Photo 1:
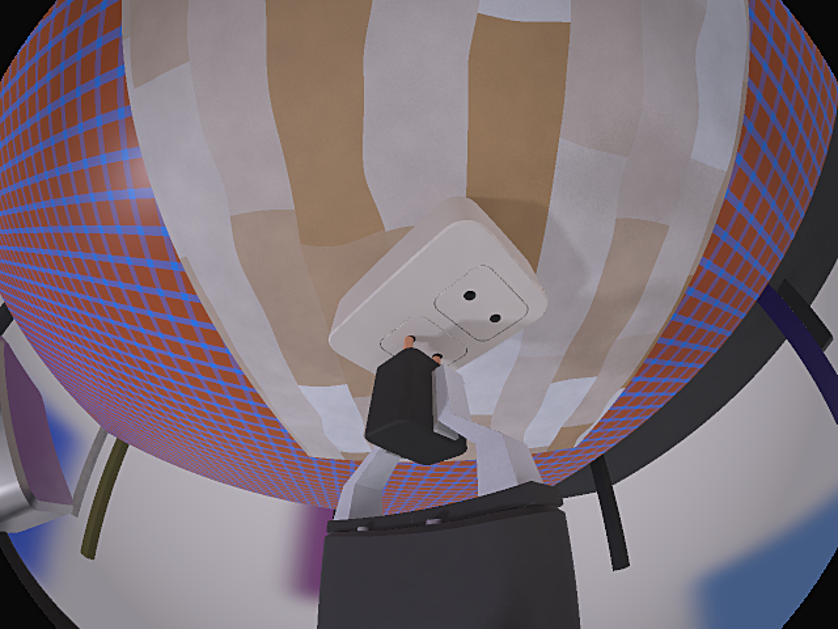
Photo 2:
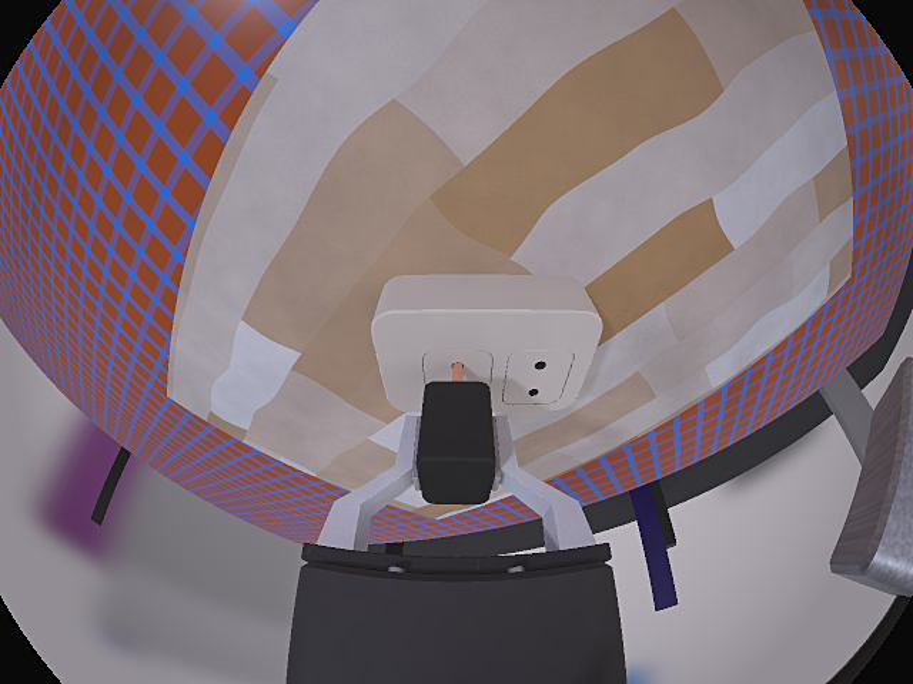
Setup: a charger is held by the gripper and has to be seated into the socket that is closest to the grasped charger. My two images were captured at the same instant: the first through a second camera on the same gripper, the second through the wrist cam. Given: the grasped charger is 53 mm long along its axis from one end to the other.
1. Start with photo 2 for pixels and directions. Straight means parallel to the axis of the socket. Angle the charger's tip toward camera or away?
toward
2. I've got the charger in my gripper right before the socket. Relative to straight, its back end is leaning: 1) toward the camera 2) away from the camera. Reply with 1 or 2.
1
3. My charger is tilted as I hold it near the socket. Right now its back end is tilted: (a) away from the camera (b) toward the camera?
b
